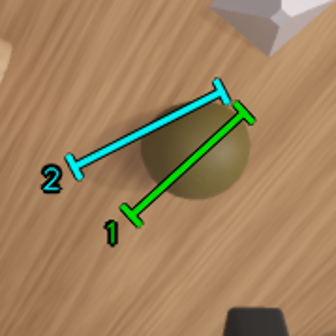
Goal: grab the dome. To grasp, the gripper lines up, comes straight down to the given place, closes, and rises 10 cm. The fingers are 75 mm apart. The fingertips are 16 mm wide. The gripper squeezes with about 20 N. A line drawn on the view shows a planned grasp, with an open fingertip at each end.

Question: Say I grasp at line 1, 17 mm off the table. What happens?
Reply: It slips out of the fingers as they lift.
